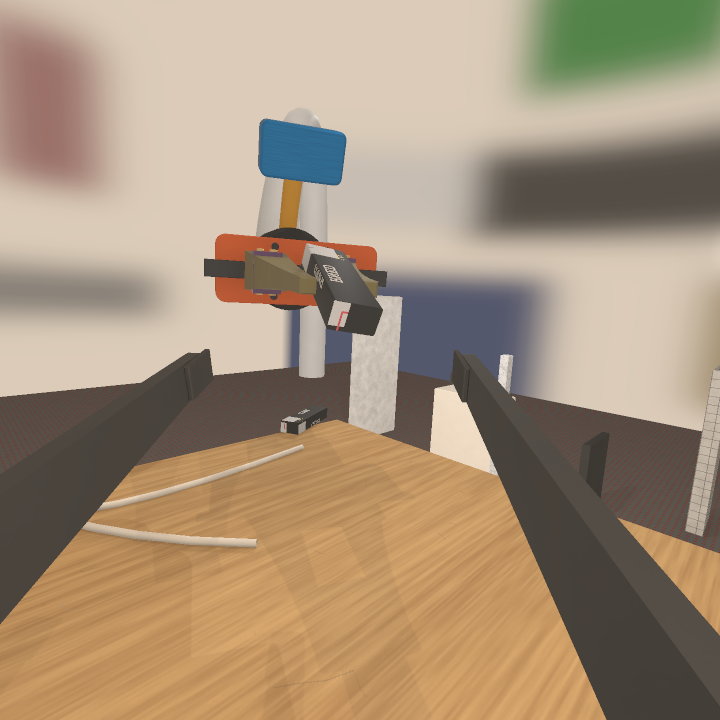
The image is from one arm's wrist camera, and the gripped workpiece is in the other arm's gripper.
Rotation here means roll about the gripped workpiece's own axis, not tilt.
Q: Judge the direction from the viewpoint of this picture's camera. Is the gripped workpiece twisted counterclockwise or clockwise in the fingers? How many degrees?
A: Clockwise, 8°
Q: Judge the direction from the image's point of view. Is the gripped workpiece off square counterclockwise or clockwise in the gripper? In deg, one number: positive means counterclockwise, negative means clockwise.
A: -8
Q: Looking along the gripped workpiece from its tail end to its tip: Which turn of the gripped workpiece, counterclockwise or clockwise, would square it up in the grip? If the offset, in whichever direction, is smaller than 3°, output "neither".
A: Clockwise
